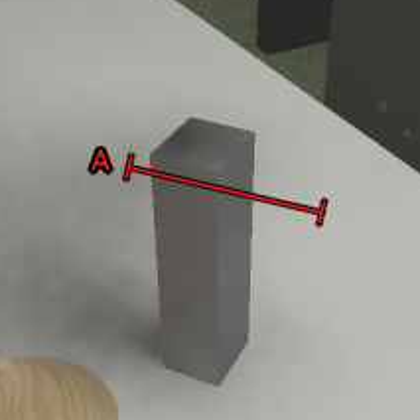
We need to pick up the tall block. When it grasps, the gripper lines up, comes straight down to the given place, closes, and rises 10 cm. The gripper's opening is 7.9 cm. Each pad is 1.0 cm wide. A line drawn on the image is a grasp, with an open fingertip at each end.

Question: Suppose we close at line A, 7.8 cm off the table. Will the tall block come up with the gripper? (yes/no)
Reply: yes
